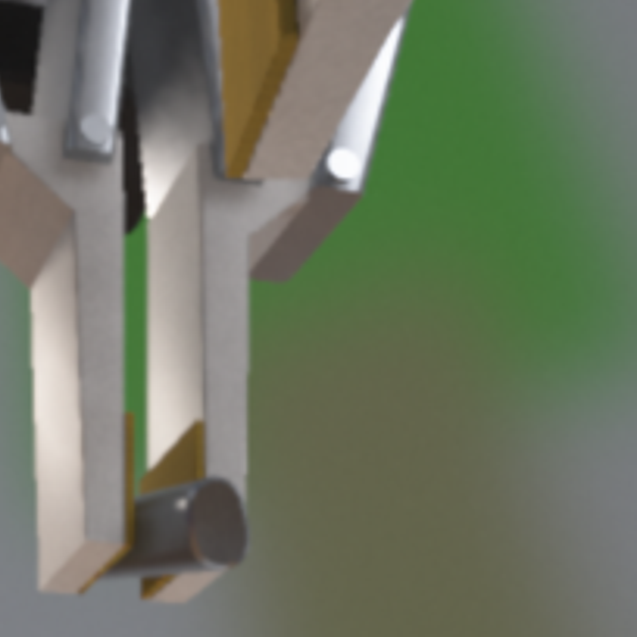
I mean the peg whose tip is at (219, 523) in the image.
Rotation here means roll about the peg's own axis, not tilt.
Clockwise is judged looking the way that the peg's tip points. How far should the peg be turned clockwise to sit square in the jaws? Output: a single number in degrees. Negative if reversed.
-15
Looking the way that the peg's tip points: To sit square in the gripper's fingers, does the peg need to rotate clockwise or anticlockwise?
Anticlockwise
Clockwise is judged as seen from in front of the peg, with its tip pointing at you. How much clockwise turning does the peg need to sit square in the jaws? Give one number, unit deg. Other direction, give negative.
15
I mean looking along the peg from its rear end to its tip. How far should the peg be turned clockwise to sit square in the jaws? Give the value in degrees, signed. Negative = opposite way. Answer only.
-15
